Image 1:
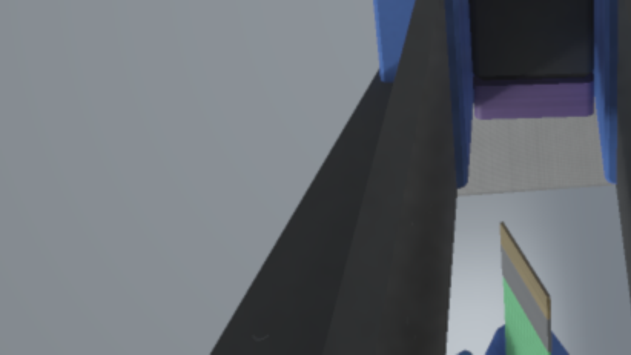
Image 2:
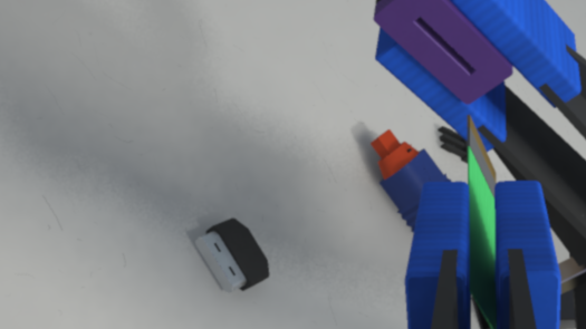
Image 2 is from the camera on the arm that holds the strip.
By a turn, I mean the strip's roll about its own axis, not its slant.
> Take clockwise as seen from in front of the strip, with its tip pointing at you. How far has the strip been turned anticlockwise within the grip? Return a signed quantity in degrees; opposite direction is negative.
-18

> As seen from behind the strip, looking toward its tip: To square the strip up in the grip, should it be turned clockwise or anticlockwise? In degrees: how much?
clockwise, 18 degrees
